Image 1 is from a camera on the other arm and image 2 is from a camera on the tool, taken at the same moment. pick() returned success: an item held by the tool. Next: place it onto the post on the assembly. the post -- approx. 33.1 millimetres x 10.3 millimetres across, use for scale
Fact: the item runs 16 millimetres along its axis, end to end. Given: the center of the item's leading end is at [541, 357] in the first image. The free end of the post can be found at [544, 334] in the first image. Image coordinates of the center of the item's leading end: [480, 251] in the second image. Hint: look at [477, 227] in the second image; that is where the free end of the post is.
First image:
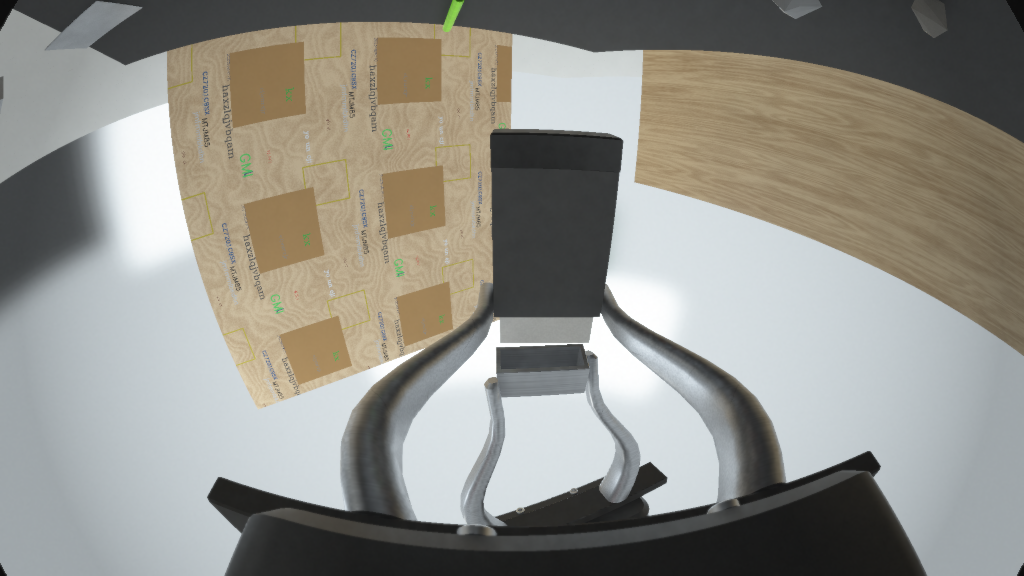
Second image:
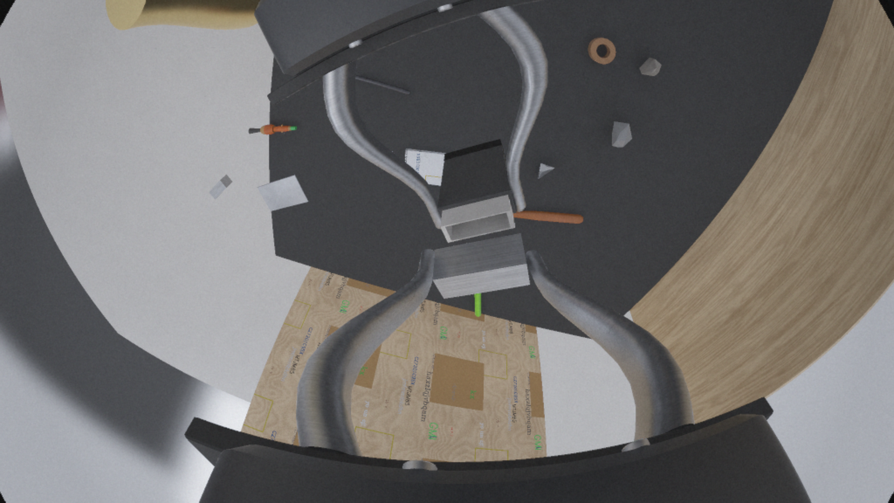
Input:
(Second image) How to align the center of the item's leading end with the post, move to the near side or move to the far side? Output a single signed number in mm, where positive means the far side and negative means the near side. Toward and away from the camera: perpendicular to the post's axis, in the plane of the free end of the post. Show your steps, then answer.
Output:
The second image: leading end at [480, 251], post at [477, 227]
The first image: leading end at [541, 357], post at [544, 334]
Let g be the gap along the axis, d the offset away from the second image's camera, and s the offset to the right in the second image
s ≈ 0.8 mm
In the second image it looks 10.8 mm out along the axis: 0.64 g + 0.77 d = 10.8
In the first image it looks 9.3 mm out along the axis: 0.8 g - 0.56 d - 0.22 s = 9.3
Solving: g = 13.7 mm, d = 2.6 mm
Final answer: -2.6
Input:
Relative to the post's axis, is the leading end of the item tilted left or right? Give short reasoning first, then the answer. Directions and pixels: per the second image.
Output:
Leading end at [480, 251]
10 mm back along its center line: [481, 270]
If it were straight, that would be at [480, 268]
The difference has a component of 0.8 px right
At about 2.41 px/mm, that's 0.8 / 2.41 = 0.3 mm
Its back end leans asin(0.3 / 10) = 2° that way, so its leading end points left
Final answer: Left
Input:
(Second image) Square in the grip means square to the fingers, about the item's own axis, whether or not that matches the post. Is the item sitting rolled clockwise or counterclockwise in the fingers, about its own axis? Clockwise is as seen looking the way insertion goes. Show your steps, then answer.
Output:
Across its leading end, its midline runs from [439, 259] to [522, 244]
Square in the fingers, that would run from [437, 251] to [522, 252]
So it's rolled about 17° counterclockwise
Final answer: Counterclockwise
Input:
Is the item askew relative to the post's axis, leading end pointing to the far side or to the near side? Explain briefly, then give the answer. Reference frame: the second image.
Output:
If it were straight, the item would be seen about 44° from end-on
It's seen about 50° from end-on
Its back end leans 50 - 44 = 6° to the far side, so its leading end points to the near side
Final answer: Near side
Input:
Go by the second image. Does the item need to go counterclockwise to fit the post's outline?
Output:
Yes
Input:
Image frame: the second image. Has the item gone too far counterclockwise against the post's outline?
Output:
No
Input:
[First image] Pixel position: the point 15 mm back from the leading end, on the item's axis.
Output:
[539, 380]
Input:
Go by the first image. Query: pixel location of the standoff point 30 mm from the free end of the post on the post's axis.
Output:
[539, 389]
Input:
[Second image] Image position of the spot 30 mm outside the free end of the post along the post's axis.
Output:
[479, 276]
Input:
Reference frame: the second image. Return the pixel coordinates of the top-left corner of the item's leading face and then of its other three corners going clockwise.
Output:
[434, 249], [520, 232], [524, 254], [444, 268]
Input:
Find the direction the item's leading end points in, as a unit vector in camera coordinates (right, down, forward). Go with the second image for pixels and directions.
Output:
[0.01, -0.78, 0.63]
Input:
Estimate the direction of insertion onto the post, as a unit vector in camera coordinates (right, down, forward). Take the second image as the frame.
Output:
[0.06, -0.72, 0.70]
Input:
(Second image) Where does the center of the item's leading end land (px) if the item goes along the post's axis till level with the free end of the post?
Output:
[479, 231]
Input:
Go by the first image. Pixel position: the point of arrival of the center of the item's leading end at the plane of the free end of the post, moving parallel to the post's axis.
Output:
[543, 330]
